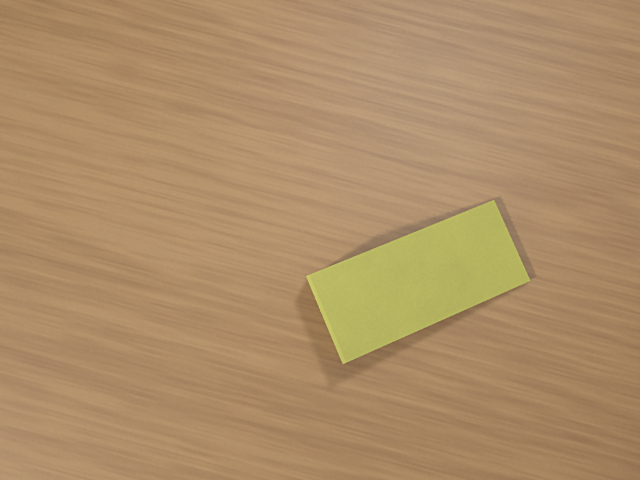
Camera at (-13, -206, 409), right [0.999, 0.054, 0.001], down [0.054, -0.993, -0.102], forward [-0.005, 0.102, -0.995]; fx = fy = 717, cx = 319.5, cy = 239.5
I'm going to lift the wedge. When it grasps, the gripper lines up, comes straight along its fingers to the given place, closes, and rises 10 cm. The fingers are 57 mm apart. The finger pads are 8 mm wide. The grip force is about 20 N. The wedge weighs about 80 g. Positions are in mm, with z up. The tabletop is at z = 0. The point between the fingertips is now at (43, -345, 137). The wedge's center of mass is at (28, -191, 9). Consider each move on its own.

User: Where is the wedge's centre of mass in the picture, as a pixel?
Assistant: (394, 289)

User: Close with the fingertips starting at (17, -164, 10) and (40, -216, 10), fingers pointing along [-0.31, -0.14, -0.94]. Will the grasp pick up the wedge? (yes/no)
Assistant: yes

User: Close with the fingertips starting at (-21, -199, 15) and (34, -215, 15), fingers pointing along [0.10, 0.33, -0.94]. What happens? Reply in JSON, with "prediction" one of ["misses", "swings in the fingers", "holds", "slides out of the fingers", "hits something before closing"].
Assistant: {"prediction": "hits something before closing"}

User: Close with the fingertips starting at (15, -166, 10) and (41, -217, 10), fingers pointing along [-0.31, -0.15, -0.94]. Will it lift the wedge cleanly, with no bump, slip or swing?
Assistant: Yes.
